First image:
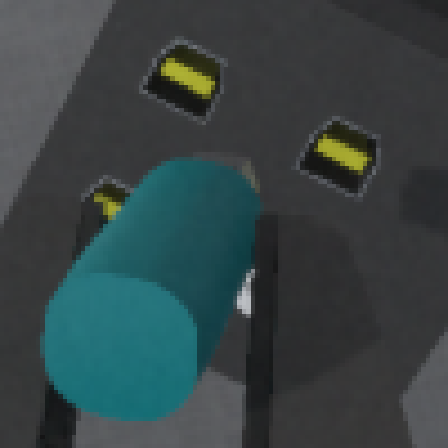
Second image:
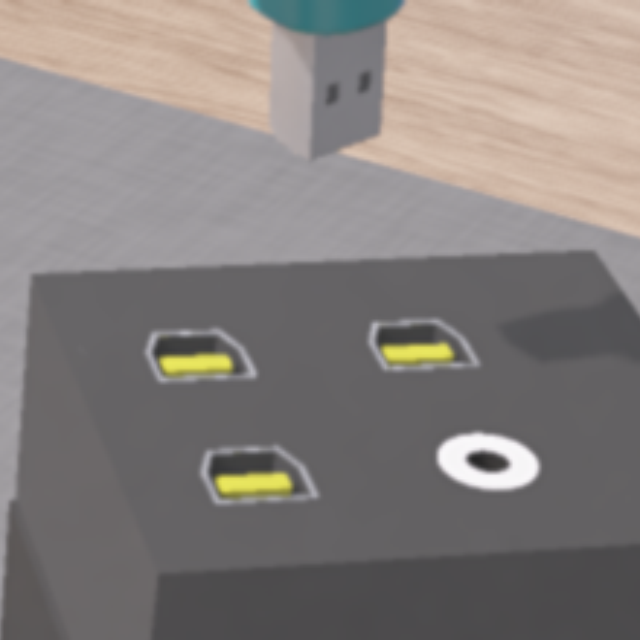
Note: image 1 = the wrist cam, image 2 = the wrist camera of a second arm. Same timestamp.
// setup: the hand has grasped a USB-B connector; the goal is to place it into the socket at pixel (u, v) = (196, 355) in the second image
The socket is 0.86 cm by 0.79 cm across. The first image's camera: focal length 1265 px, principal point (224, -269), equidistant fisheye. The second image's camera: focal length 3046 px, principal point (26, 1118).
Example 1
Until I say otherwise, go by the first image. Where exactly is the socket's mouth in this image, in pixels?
(186, 78)
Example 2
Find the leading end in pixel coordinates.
(220, 185)
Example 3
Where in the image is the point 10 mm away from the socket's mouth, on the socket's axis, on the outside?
(176, 101)
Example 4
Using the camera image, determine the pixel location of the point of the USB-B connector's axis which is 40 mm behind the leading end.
(128, 334)
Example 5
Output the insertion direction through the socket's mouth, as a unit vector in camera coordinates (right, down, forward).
[0.09, 0.00, 1.00]
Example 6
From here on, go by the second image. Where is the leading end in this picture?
(319, 134)
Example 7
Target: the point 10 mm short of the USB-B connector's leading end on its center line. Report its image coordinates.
(323, 24)
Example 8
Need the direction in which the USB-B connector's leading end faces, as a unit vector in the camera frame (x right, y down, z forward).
[0.03, 0.72, 0.70]
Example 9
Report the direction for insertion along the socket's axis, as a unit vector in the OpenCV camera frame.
[-0.06, 0.73, 0.68]
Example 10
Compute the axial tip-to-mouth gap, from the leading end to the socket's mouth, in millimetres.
22.4 mm
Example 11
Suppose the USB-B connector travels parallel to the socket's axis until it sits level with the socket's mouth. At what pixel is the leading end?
(288, 363)
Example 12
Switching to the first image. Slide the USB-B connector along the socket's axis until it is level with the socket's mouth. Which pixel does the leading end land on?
(237, 123)
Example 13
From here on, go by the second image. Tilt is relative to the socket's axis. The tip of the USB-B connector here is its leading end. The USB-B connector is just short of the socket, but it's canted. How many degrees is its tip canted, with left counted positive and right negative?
-5°
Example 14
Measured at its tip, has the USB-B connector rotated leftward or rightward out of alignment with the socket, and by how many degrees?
Rightward, 5°
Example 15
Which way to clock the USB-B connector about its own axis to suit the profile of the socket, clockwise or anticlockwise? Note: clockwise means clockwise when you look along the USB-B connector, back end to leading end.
clockwise
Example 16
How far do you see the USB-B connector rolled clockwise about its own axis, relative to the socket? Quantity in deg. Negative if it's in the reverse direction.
-23
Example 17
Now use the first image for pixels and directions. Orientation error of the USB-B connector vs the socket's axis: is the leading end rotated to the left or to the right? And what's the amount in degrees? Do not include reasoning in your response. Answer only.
right, 5 degrees
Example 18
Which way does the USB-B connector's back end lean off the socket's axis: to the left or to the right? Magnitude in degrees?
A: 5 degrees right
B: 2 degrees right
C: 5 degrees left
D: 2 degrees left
C
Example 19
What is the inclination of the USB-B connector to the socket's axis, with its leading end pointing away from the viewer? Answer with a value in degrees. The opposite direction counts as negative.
+1
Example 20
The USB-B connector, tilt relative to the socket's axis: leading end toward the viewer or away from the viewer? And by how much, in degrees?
away, 1 degree
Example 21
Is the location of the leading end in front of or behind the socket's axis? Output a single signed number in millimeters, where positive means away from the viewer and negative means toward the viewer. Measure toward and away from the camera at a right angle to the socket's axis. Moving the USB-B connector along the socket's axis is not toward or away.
+3.3
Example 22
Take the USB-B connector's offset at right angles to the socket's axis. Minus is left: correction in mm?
-7.9 mm
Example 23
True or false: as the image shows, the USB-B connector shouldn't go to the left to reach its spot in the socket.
False
